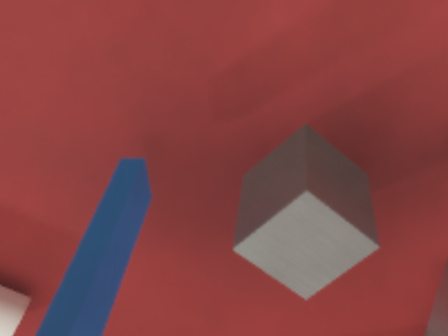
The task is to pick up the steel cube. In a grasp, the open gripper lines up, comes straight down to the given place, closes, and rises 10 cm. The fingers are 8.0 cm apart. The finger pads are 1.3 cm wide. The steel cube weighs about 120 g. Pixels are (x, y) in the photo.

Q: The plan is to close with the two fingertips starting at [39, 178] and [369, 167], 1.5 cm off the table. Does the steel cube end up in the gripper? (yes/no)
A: no
